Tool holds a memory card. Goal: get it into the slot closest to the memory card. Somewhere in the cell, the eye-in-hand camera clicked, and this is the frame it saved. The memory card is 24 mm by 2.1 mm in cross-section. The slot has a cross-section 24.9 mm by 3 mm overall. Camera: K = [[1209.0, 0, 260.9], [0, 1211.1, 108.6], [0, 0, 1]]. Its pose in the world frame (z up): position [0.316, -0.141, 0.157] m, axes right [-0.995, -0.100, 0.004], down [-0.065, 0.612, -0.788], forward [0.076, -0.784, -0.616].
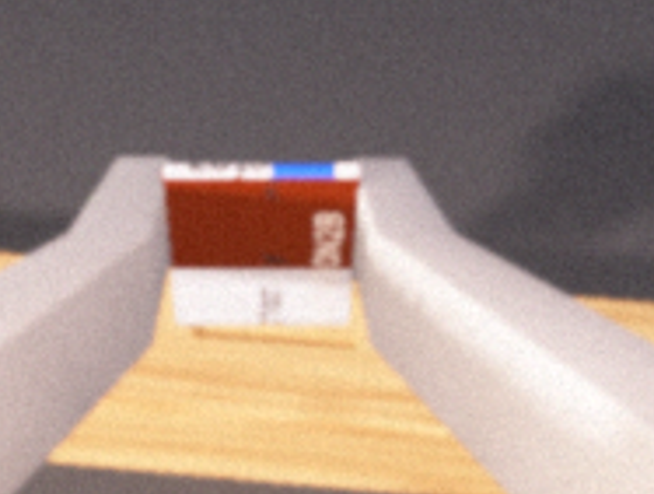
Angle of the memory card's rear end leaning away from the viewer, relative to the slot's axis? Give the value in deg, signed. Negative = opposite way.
-9
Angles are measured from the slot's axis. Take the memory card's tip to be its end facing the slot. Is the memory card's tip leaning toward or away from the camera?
It's leaning away from the camera.
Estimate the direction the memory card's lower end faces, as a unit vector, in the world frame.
[0.01, -0.15, -0.99]
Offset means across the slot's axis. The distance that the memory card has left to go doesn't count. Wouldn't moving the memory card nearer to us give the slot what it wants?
No
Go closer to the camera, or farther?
Farther.
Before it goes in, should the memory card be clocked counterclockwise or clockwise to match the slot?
clockwise
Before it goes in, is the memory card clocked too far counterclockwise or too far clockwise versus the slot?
counterclockwise
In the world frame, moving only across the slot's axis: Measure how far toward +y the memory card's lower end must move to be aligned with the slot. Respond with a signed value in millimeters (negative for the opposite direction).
-8.9
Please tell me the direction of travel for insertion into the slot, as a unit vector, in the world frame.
[0.00, 0.00, -1.00]
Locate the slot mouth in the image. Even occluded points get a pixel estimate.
(273, 335)
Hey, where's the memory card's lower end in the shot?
(262, 318)
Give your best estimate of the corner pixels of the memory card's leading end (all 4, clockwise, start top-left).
(177, 312), (347, 311), (347, 324), (176, 324)
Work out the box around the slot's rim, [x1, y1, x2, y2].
[192, 322, 355, 349]
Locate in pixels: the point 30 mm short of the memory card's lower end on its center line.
(261, 181)
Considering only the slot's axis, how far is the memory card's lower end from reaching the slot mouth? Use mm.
13.6 mm
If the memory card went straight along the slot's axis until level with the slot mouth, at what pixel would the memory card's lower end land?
(261, 381)
